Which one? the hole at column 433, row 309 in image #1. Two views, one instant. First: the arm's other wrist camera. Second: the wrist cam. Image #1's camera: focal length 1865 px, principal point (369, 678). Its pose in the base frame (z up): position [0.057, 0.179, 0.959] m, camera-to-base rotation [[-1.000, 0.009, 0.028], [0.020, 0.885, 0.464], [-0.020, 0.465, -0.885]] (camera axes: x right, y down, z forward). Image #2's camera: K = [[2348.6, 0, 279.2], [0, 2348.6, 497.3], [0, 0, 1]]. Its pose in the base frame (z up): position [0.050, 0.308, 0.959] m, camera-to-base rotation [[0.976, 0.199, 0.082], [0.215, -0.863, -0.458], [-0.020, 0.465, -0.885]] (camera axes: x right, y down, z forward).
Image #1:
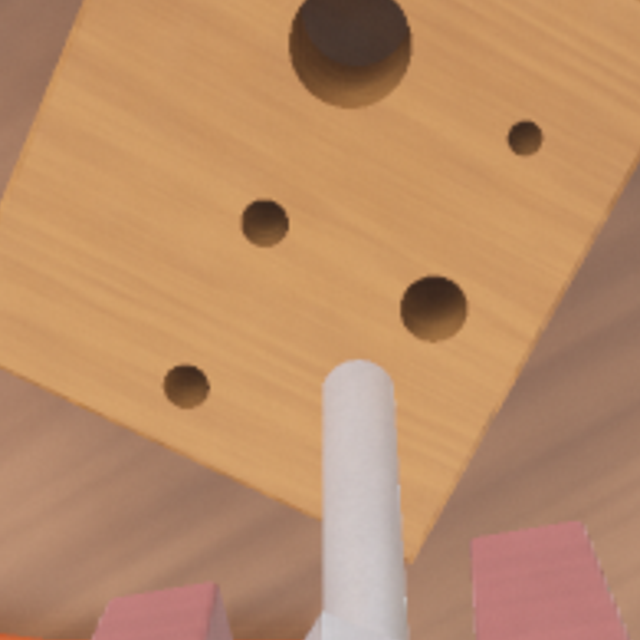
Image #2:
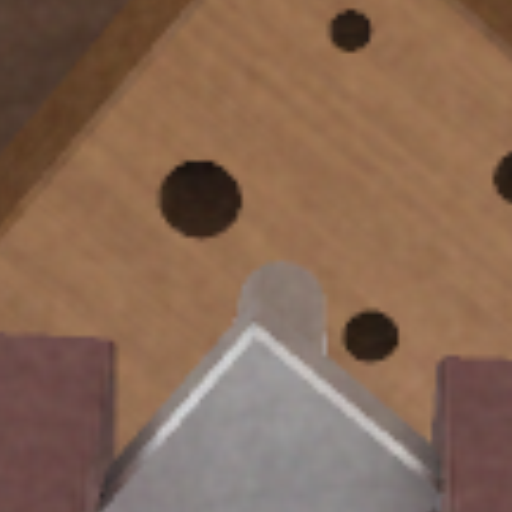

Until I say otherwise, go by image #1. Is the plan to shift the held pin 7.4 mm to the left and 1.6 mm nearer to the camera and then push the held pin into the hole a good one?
No. That move goes the wrong way. Tilt the held pin's back end 2 degrees to the left and 11 degrees nearer to the camera, pivoting on its tip. Move the held pin 7.4 mm to the right and 1.6 mm nearer to the camera. Then slide it straight in.
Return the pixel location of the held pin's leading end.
(358, 392)
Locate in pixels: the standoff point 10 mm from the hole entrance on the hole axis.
(434, 338)
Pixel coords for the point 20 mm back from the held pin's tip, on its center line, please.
(361, 509)
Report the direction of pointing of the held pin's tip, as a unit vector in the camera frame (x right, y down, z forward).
[-0.02, -0.63, 0.78]
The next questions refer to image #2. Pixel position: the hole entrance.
(199, 199)
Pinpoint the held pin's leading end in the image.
(281, 304)
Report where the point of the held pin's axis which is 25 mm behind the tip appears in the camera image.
(276, 379)
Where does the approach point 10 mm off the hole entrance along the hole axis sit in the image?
(193, 242)
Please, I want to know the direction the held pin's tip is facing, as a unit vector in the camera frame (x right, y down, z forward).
[0.01, -0.28, 0.96]
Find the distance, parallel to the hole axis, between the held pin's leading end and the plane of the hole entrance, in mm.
22.3 mm
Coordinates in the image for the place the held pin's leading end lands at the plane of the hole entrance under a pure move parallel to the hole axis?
(286, 203)
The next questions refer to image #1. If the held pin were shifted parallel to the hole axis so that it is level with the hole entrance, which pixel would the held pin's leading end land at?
(363, 322)
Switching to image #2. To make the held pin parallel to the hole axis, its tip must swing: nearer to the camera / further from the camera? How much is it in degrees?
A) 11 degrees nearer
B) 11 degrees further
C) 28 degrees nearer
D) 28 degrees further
A
